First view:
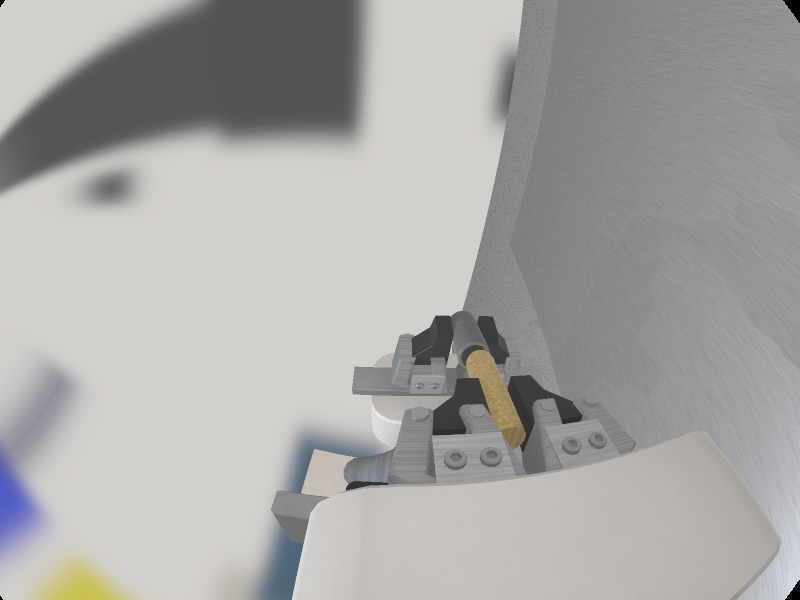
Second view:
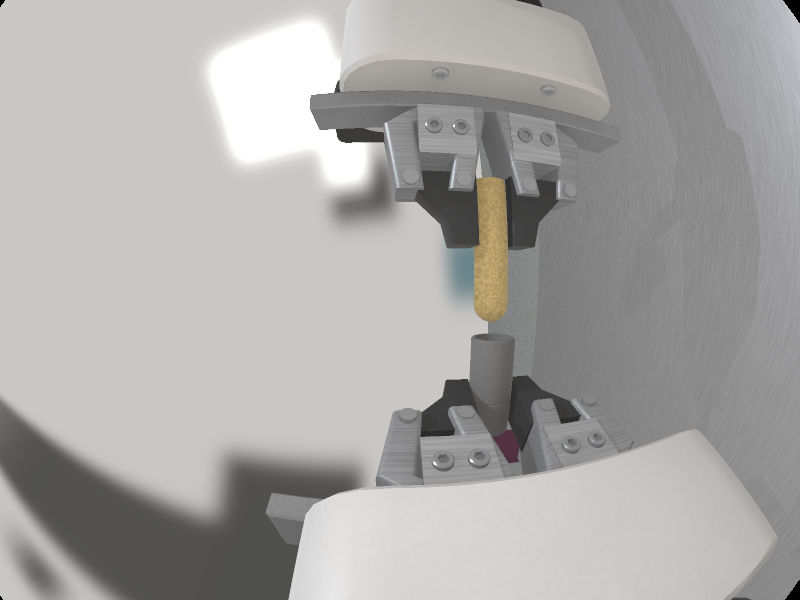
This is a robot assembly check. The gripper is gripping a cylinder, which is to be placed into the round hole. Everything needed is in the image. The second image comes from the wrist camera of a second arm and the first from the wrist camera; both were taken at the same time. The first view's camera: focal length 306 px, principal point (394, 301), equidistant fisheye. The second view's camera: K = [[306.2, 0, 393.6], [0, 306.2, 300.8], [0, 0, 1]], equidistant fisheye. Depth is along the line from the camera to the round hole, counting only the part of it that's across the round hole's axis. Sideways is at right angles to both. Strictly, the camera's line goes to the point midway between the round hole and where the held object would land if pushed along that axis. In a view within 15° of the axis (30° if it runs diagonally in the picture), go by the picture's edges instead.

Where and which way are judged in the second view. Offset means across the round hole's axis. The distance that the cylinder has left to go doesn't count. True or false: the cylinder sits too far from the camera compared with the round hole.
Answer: True
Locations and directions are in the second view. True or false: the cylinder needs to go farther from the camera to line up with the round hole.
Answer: False
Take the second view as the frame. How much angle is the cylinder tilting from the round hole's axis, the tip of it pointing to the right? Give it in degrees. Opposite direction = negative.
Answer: 0
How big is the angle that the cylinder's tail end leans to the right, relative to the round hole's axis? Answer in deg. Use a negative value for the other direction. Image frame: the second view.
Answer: 0
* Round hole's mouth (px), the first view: (474, 356)
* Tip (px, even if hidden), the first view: (477, 356)
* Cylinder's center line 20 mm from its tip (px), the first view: (489, 388)
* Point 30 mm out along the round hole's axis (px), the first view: (491, 405)
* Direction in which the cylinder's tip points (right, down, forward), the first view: [0.02, -0.39, 0.92]
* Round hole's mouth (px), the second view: (493, 337)
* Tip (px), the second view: (490, 321)
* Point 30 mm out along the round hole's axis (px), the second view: (493, 238)
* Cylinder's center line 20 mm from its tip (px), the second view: (490, 256)
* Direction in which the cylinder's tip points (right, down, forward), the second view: [0.00, 1.00, 0.08]
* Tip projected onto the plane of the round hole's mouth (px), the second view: (489, 335)
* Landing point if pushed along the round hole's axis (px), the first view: (474, 350)
